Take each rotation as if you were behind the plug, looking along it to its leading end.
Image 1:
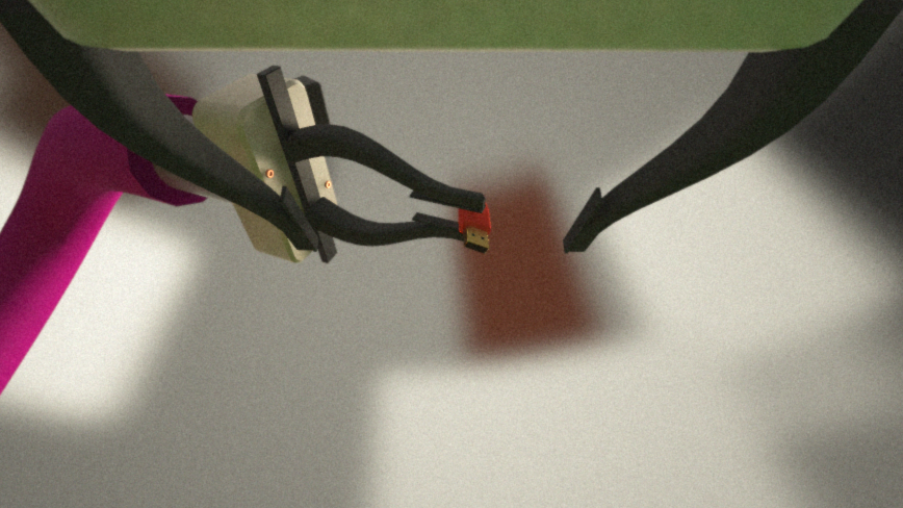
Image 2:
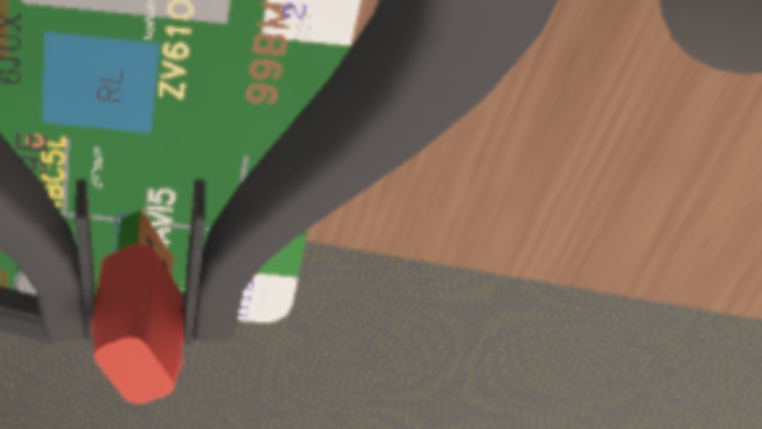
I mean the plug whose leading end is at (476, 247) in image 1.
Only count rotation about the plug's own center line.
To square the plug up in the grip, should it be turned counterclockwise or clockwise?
Clockwise
